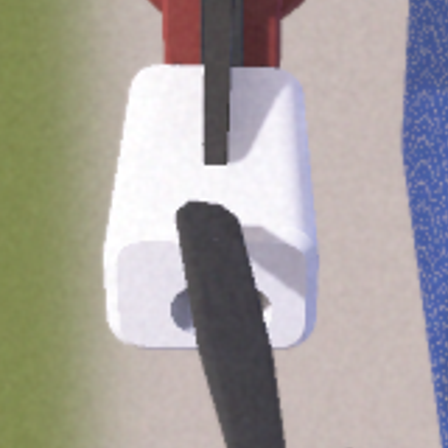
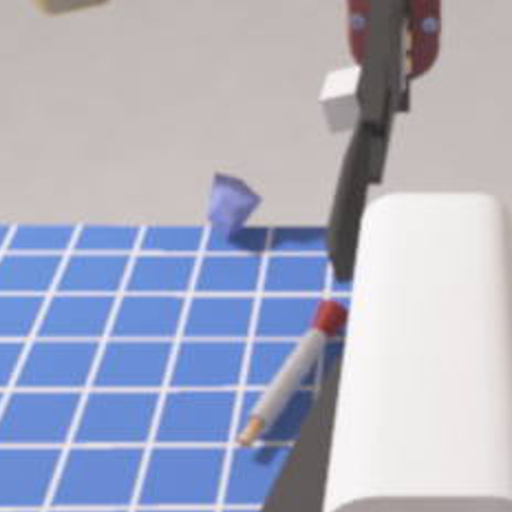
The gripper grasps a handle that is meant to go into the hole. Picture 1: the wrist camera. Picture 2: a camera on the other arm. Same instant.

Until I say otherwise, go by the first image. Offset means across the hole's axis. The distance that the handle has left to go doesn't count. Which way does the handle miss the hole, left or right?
left

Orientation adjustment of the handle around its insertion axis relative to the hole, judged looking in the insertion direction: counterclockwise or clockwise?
counterclockwise

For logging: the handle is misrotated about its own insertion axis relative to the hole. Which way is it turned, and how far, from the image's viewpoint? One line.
clockwise 13 degrees

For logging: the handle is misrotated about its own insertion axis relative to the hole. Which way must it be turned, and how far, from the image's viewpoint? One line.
counterclockwise 13 degrees

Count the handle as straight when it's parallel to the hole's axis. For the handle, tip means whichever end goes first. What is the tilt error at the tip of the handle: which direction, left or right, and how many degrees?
Left, 7°

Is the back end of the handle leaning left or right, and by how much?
Right, 7°

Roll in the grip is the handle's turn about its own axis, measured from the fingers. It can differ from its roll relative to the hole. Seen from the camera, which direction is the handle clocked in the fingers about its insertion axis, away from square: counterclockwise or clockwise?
clockwise

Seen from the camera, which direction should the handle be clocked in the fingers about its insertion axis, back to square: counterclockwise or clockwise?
counterclockwise

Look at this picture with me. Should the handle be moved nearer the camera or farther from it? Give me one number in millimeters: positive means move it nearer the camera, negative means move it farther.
-20.6 mm

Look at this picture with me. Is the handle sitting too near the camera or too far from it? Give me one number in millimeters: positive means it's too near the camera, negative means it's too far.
+20.6 mm

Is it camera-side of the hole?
Yes.
